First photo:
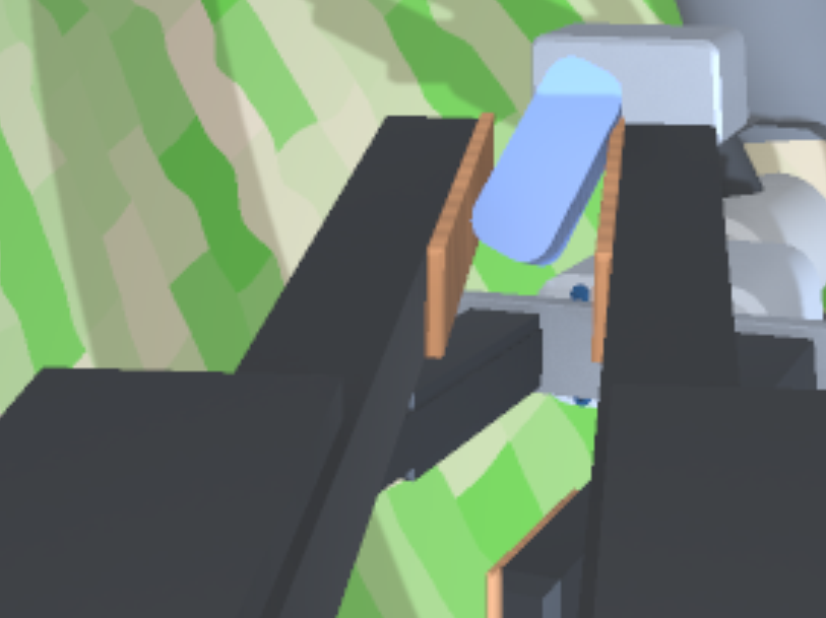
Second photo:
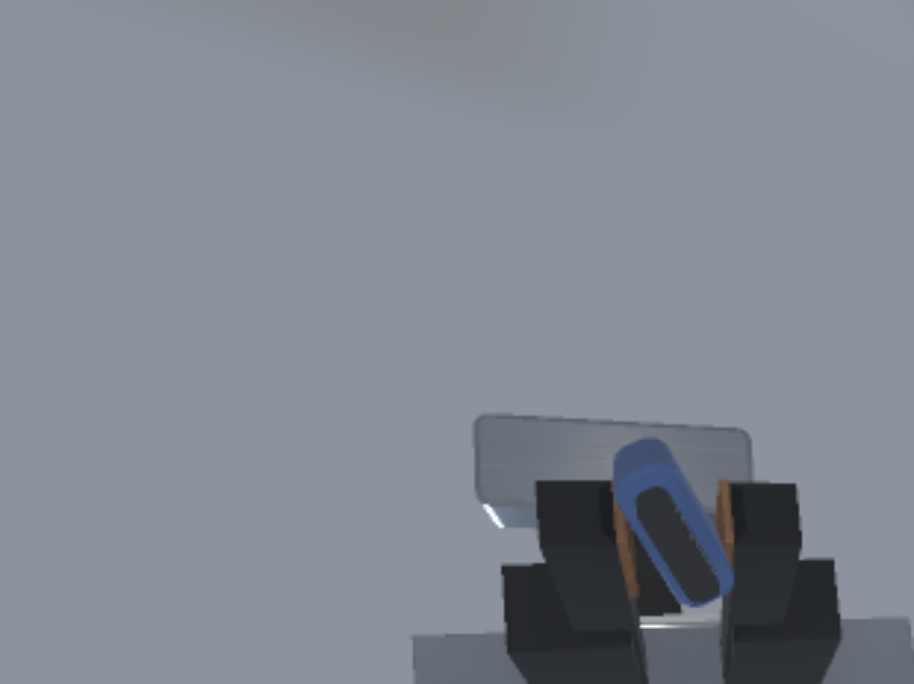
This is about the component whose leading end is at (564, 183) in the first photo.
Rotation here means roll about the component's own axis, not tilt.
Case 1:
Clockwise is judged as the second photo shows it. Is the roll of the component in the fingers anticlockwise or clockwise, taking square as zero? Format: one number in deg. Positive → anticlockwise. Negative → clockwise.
25

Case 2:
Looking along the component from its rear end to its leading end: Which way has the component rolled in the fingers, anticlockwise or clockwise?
clockwise

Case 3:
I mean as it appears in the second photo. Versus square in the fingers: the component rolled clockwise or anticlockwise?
anticlockwise

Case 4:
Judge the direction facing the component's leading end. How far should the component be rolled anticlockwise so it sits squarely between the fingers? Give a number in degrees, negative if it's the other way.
-25
